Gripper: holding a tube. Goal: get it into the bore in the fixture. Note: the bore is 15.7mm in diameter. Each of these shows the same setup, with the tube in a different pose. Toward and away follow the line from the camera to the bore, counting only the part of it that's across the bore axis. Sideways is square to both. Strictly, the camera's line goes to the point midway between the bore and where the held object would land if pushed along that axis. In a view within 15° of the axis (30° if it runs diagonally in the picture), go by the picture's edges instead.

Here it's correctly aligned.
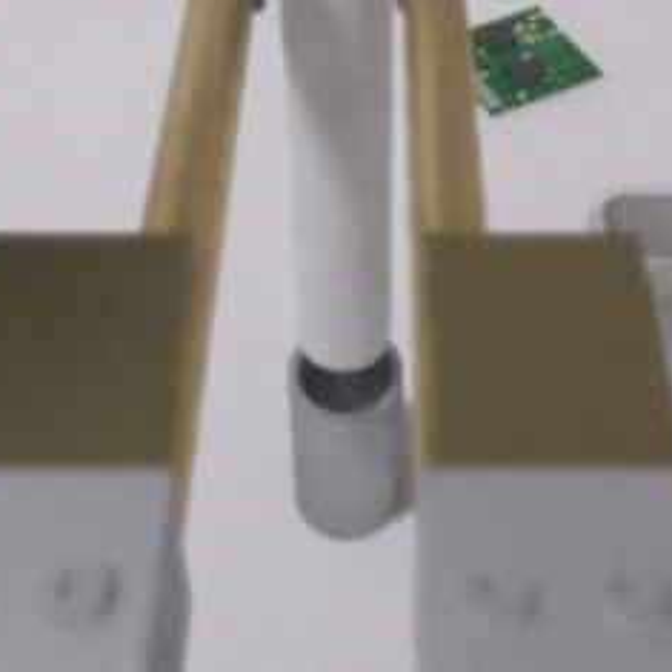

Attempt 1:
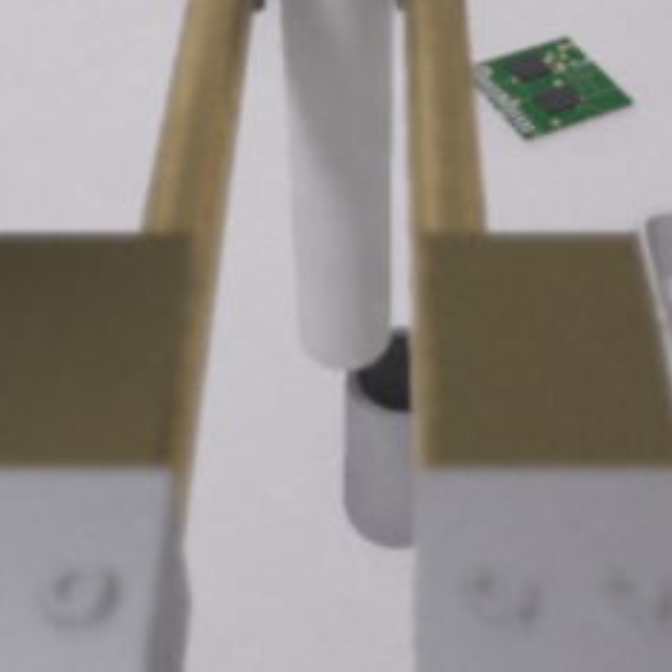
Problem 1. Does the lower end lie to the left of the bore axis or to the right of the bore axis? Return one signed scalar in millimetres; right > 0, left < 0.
-9.8
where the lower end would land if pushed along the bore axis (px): (343, 379)

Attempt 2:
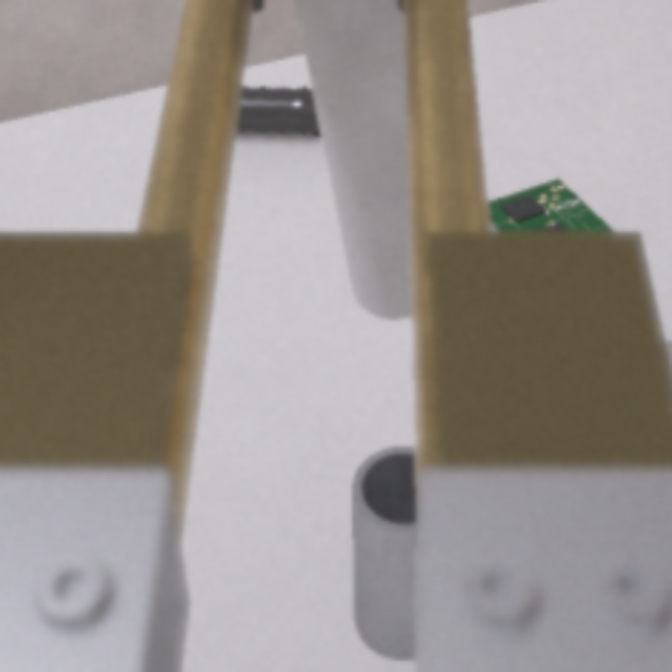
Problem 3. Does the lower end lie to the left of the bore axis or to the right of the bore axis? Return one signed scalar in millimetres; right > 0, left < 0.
-1.8
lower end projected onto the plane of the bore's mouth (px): (394, 494)

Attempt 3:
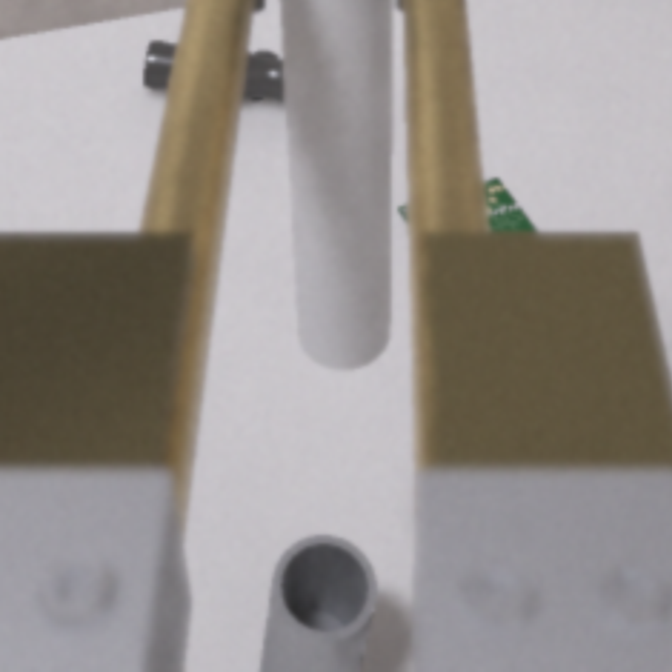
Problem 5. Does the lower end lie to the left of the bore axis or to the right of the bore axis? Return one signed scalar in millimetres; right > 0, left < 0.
-4.2
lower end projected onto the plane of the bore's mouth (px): (310, 536)

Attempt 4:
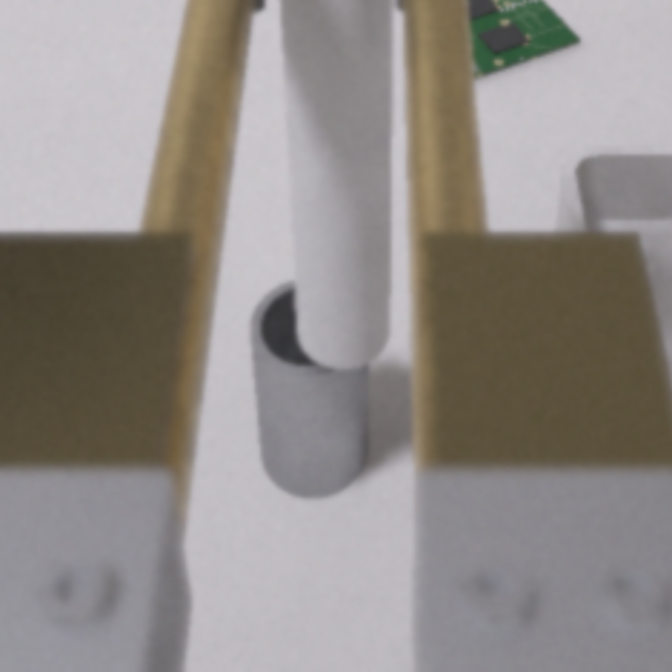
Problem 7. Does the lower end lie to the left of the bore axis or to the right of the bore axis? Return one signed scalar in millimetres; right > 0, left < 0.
5.6
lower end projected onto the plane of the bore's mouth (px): (344, 335)

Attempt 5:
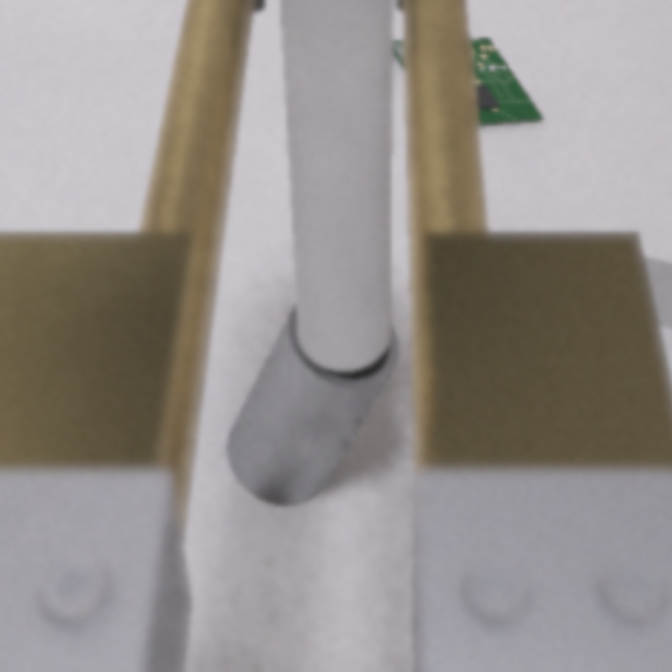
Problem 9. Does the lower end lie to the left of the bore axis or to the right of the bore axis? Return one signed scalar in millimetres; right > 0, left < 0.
-0.4
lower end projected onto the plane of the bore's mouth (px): (337, 343)

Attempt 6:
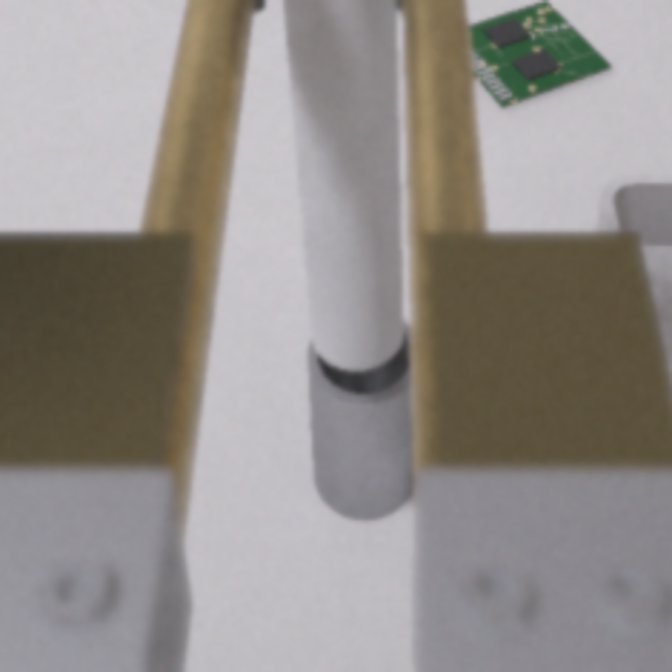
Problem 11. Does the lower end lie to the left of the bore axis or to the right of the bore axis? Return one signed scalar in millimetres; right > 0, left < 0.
-1.1
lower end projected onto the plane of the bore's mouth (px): (358, 376)

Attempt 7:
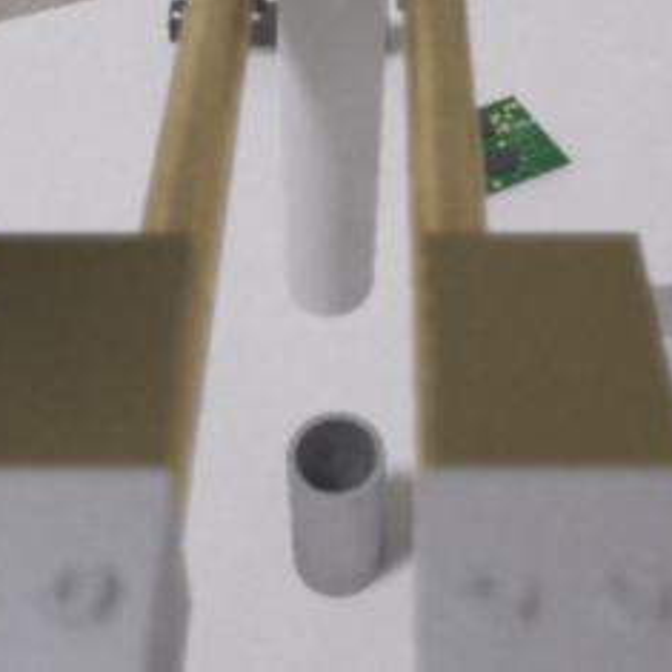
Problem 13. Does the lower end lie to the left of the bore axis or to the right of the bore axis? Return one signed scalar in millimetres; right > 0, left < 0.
-0.1
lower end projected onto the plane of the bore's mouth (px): (335, 468)
